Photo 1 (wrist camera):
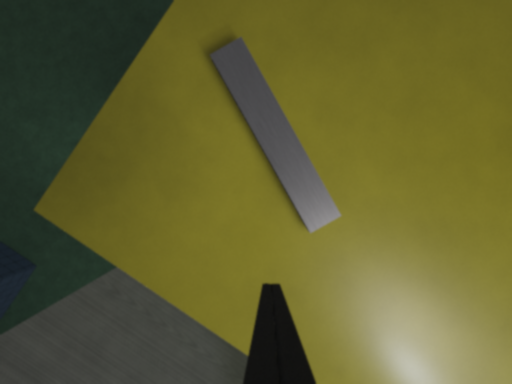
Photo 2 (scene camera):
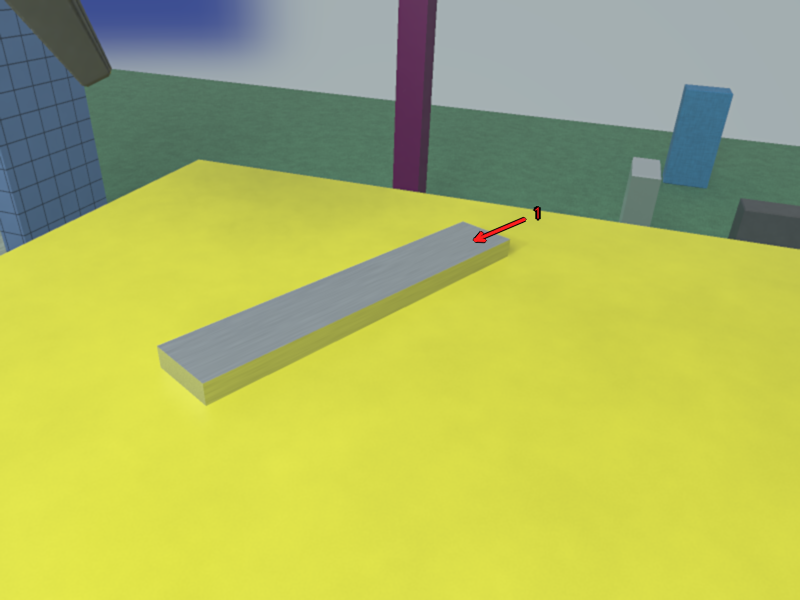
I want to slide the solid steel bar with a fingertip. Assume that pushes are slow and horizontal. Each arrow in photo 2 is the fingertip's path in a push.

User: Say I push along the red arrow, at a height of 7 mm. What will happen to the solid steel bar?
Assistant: It slides along with almost no turn.
